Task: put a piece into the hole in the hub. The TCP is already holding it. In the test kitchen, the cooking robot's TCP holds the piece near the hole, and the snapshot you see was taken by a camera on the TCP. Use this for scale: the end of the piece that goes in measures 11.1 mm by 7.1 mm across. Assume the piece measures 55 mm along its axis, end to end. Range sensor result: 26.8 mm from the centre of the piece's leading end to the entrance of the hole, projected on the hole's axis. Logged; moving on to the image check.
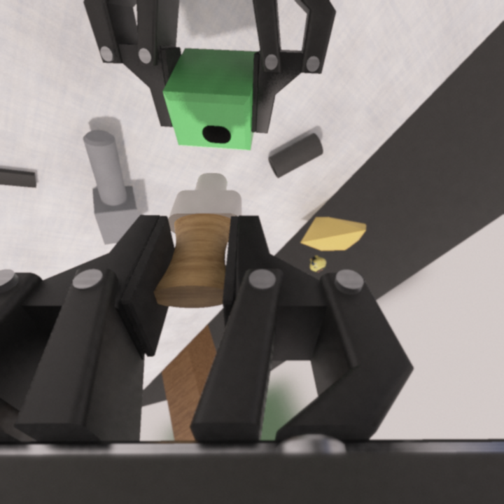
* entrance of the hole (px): (216, 134)
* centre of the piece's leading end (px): (212, 181)
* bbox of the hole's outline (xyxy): [201, 125, 231, 143]
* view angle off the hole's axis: 38°
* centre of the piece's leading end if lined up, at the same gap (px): (203, 180)
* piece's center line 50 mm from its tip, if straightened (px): (179, 310)
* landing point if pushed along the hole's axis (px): (224, 135)
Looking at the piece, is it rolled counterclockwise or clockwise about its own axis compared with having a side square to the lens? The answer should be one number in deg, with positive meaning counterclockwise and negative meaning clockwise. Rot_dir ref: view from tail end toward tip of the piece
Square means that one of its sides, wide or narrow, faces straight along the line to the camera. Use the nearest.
14
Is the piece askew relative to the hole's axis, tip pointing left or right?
left
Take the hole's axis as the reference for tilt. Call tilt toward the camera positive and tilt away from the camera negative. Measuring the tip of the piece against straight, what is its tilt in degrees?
-20°
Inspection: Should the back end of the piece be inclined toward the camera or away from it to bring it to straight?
The back end should be inclined 20° away from the camera.
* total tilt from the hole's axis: 20°
